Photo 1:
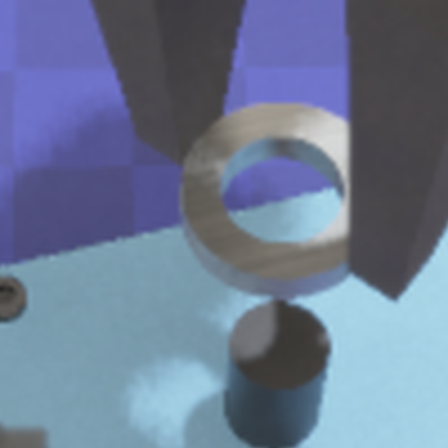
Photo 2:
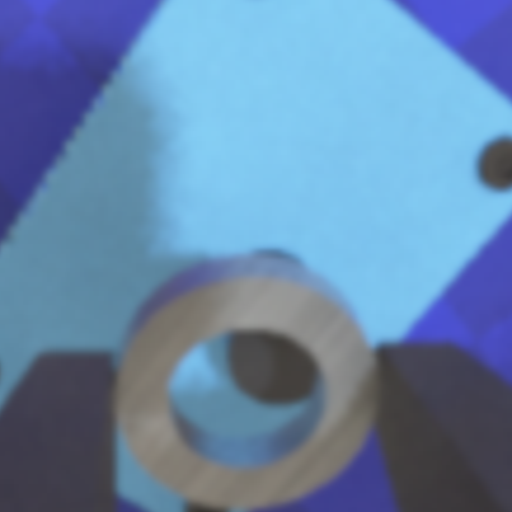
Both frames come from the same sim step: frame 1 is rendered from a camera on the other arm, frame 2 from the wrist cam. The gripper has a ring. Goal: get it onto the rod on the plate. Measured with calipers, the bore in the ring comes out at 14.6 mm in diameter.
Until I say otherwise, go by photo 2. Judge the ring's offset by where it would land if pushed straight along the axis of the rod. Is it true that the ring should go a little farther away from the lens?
Yes
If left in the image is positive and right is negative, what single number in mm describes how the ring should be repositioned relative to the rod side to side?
-4.4 mm
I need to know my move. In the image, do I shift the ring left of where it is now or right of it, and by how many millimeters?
Right of it, 4.4 mm
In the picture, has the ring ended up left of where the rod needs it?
Yes
